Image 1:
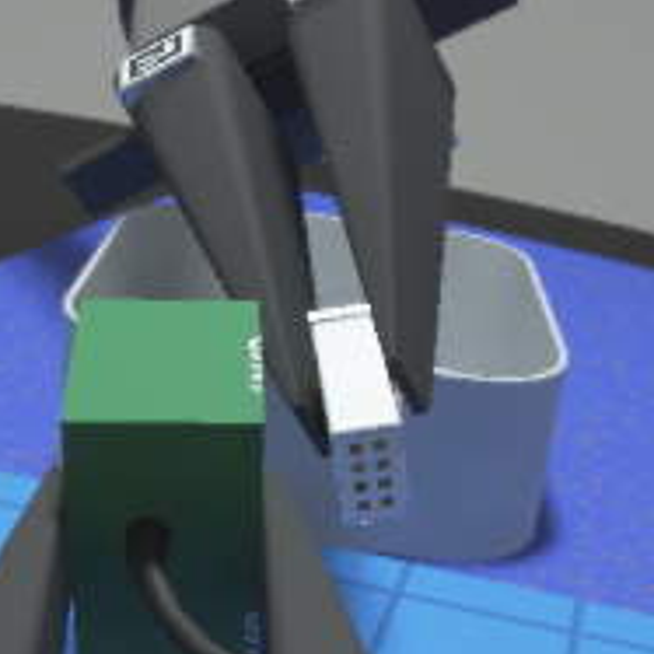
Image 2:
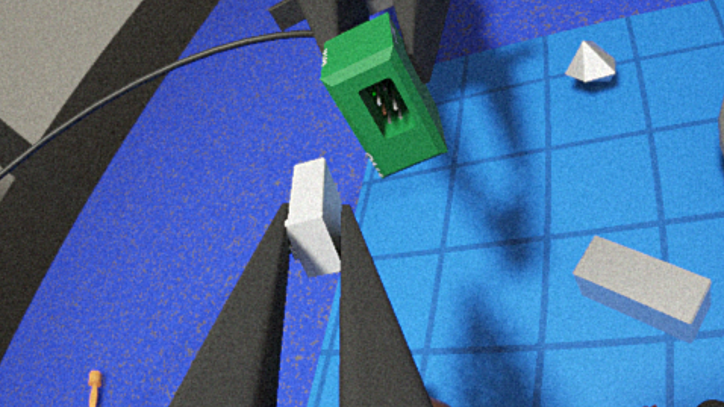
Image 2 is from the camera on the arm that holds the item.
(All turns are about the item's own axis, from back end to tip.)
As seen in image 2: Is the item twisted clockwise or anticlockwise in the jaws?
Anticlockwise
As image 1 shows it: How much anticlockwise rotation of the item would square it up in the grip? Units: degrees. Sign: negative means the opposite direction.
19
